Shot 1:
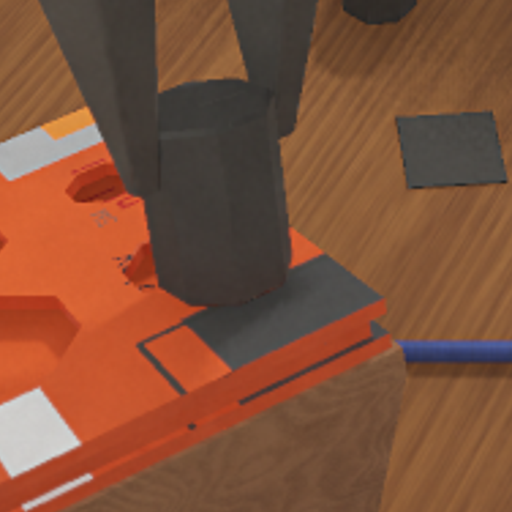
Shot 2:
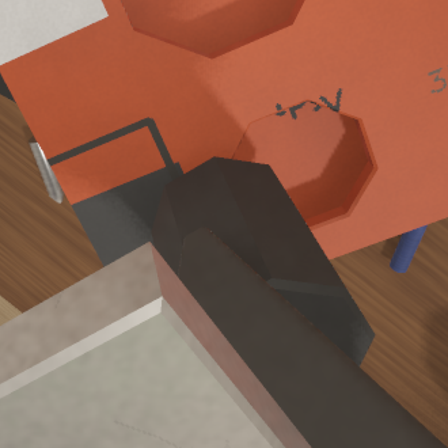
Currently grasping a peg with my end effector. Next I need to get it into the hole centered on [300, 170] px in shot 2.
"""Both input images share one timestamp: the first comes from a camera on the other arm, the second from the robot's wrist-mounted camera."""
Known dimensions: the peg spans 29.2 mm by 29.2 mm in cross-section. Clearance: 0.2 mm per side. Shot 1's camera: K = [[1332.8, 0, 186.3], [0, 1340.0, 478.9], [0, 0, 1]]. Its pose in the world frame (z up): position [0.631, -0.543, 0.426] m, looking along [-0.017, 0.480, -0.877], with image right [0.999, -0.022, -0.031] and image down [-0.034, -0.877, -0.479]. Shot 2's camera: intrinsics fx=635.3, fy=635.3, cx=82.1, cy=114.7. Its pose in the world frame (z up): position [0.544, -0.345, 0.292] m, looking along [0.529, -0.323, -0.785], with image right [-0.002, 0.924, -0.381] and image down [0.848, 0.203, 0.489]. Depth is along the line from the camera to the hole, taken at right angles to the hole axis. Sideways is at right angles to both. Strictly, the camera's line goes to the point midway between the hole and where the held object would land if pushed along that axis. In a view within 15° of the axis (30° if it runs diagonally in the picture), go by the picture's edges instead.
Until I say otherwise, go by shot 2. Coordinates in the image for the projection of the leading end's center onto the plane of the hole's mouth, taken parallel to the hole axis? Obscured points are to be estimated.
[218, 208]
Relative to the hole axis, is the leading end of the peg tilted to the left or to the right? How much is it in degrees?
1° left
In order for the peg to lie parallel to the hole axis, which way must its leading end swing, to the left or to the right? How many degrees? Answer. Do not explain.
1° right
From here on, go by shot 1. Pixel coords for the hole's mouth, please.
[187, 256]
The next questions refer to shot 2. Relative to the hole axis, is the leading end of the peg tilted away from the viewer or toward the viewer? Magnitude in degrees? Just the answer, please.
5° toward
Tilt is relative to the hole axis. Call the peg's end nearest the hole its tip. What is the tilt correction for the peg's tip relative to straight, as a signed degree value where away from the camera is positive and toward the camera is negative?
+5°
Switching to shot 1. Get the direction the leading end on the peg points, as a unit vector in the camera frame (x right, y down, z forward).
[0.15, 0.79, 0.59]
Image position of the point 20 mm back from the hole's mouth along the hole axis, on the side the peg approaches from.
[168, 182]
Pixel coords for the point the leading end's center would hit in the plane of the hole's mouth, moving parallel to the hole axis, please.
[229, 286]
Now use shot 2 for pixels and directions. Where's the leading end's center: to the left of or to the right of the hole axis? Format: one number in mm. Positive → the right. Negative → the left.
-19.6
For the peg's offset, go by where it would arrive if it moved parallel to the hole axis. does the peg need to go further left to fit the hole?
no
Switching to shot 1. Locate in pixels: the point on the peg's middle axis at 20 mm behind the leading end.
[214, 194]
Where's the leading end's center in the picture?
[226, 275]
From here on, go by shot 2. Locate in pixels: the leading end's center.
[221, 215]
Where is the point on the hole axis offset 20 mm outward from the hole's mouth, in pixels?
[333, 218]
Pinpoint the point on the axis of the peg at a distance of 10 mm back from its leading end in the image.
[232, 243]
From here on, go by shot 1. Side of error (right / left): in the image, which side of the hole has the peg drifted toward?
Right
